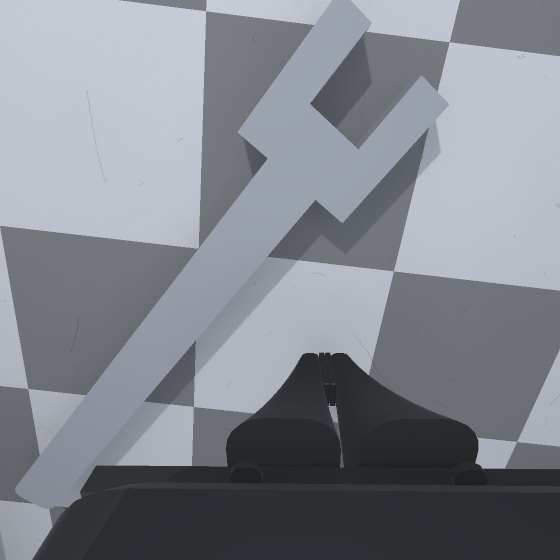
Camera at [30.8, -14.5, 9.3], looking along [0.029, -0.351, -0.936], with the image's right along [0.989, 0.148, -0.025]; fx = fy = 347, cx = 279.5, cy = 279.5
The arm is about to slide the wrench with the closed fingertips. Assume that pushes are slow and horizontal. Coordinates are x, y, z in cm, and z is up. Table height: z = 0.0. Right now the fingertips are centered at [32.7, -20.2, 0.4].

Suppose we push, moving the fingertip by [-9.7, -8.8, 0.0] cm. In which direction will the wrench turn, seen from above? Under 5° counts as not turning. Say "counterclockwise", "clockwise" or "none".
none

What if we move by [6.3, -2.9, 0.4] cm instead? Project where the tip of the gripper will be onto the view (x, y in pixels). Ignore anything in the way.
[498, 472]

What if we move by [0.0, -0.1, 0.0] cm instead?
[323, 366]
